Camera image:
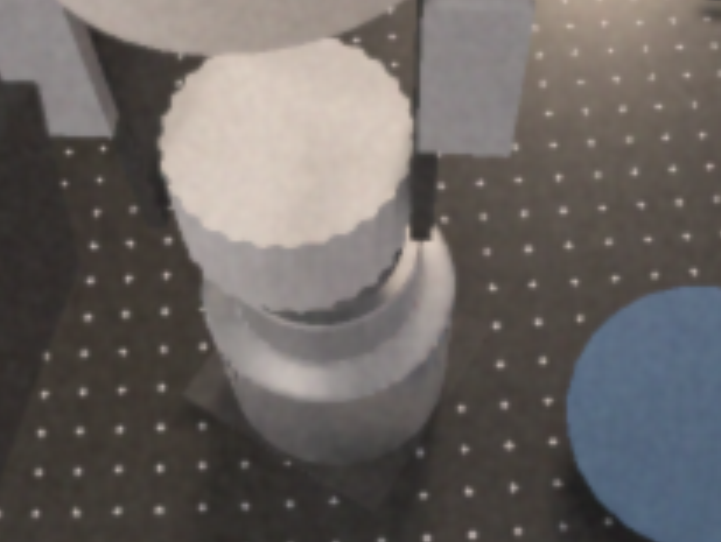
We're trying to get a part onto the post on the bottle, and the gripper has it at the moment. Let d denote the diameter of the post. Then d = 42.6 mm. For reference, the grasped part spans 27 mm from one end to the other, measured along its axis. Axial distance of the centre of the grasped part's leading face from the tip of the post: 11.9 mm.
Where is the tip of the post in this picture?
(321, 235)

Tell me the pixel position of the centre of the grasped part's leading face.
(295, 206)

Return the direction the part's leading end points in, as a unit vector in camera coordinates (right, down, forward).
[-0.06, 0.48, 0.87]

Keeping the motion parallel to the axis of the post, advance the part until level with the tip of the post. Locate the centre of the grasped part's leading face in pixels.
(300, 233)

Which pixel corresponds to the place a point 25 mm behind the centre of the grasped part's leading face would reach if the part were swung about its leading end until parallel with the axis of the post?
(285, 140)

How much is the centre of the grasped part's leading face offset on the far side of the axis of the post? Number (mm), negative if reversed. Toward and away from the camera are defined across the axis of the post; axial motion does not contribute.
1

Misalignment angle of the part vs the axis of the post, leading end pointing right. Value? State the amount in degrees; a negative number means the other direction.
-0.7

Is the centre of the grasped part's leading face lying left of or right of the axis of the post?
Left

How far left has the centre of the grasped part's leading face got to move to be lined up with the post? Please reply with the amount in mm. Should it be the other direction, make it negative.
-5
